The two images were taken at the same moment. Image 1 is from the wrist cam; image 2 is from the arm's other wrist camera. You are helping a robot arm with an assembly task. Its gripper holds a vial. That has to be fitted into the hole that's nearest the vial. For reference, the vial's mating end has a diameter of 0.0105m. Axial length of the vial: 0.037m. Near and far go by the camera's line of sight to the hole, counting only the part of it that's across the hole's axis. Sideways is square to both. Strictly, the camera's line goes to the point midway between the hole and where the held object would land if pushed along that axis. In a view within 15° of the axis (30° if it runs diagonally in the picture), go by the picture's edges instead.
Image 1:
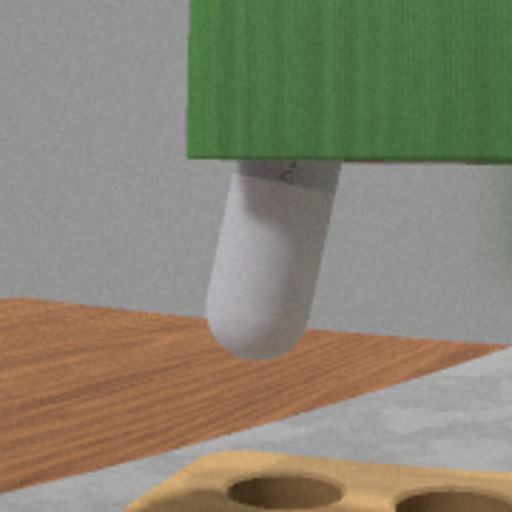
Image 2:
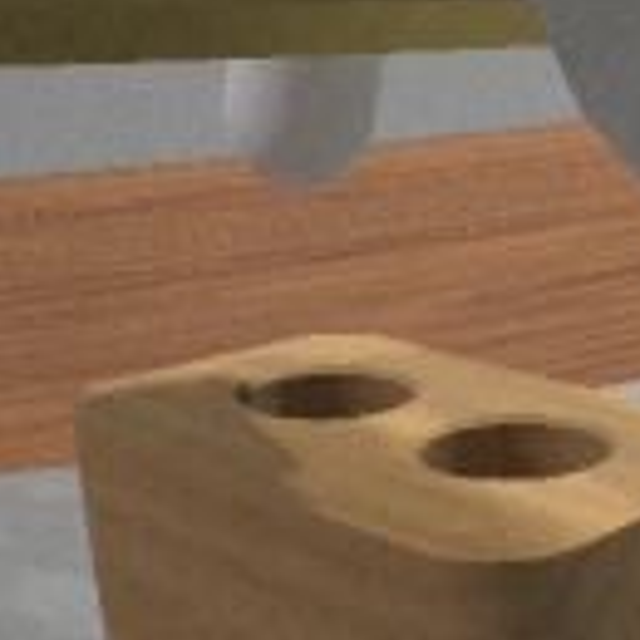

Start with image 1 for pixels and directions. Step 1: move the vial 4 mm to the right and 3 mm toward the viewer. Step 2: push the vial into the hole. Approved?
No. Swing the vial's back end 11° to the left, pivoting on its leading end. Then make that move, and push it straight in.
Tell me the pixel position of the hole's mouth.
[284, 489]
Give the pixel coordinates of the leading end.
[247, 358]
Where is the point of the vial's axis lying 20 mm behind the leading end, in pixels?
[288, 164]
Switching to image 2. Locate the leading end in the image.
[289, 184]
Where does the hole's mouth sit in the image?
[327, 390]
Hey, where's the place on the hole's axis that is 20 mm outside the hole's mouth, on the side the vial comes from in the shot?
[310, 83]
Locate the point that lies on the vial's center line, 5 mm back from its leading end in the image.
[298, 111]
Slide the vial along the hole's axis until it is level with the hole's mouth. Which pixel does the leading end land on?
[301, 372]
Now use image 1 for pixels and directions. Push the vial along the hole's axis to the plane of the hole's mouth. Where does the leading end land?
[246, 479]
